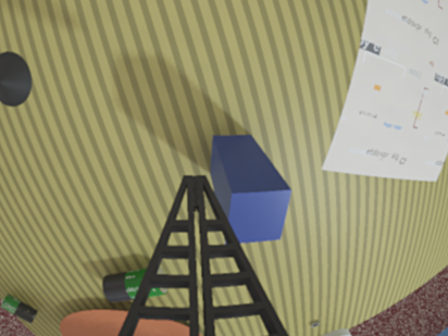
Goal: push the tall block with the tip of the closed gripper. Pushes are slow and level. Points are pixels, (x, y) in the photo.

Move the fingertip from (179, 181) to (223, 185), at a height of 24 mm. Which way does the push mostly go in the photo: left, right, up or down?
right

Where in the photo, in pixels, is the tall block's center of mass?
(241, 180)

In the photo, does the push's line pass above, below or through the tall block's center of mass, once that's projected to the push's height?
Below it

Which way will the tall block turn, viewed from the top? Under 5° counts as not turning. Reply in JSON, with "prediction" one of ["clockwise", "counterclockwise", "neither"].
{"prediction": "counterclockwise"}
